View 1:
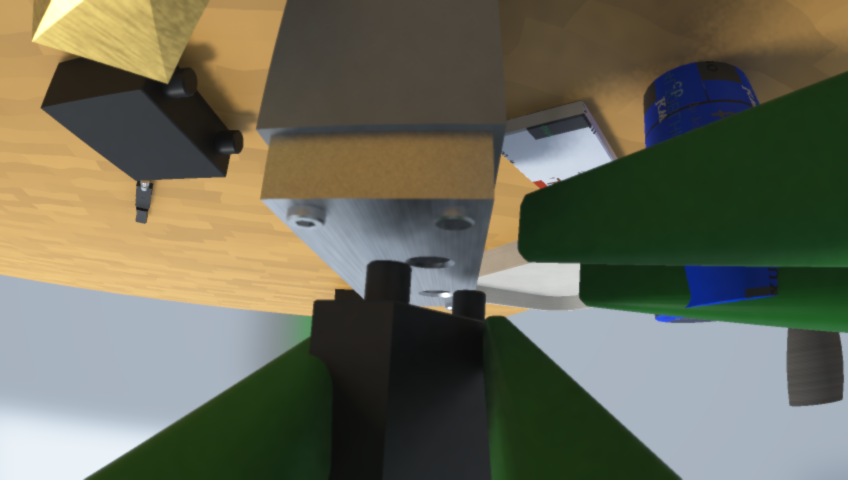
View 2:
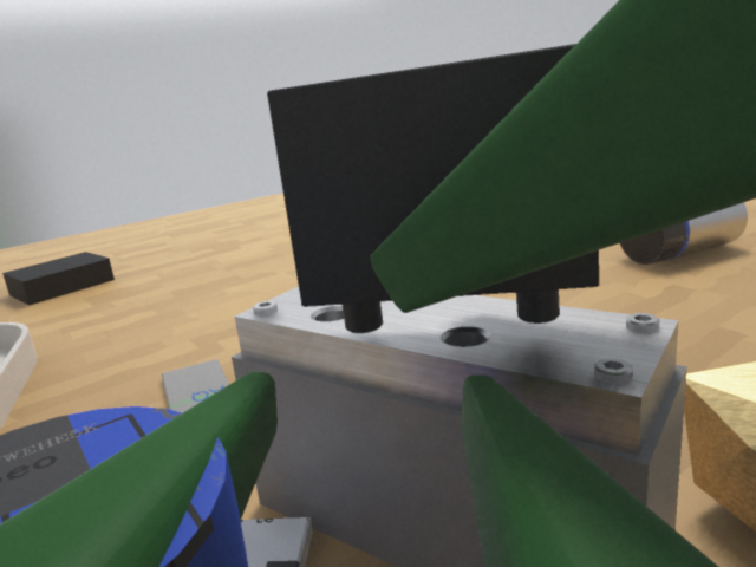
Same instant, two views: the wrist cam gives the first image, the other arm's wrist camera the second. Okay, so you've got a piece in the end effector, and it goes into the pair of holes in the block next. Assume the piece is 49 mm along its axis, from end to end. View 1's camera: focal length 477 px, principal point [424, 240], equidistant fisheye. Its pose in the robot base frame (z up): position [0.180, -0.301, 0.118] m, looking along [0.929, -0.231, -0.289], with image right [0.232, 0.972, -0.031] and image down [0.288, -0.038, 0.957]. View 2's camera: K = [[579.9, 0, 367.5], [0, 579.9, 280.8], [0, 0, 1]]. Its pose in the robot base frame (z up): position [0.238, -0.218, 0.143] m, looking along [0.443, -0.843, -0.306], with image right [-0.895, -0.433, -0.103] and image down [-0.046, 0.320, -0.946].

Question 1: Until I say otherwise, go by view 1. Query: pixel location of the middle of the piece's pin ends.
[435, 279]
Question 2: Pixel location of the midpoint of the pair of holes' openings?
[433, 280]
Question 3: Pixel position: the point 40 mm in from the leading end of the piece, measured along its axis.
[424, 469]
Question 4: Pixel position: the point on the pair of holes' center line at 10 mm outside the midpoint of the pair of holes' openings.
[432, 321]
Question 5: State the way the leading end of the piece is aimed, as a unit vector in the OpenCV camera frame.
[0.06, -0.97, 0.24]
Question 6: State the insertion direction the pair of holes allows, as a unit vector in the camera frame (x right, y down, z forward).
[0.03, -0.96, 0.29]
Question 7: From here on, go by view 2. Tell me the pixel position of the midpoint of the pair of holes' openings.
[393, 324]
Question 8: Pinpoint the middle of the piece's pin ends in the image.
[448, 322]
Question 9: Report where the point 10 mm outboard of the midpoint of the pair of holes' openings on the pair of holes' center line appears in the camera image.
[389, 281]
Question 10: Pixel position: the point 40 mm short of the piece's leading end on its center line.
[429, 120]
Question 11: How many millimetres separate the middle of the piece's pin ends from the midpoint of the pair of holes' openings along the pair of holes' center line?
3 mm
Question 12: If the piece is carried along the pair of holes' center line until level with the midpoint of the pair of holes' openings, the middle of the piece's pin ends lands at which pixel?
[449, 336]
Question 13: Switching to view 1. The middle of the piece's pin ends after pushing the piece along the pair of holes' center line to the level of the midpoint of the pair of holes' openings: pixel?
[436, 266]
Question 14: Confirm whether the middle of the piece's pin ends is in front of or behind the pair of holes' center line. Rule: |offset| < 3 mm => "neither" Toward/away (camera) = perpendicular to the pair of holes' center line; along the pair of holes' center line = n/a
In front
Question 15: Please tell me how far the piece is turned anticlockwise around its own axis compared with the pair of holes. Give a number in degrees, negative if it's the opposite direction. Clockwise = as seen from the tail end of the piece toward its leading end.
25
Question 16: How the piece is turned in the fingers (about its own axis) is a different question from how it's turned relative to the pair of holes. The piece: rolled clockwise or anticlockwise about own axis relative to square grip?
Anticlockwise
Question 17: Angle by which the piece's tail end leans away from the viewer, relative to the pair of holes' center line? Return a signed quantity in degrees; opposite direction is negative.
3
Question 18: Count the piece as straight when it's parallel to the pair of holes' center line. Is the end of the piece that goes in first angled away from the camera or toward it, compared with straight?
toward
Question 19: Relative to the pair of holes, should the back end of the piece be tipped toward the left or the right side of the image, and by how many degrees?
Toward the right side, 2 degrees
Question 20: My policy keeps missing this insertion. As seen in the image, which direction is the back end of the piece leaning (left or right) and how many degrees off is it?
Left, 2 degrees
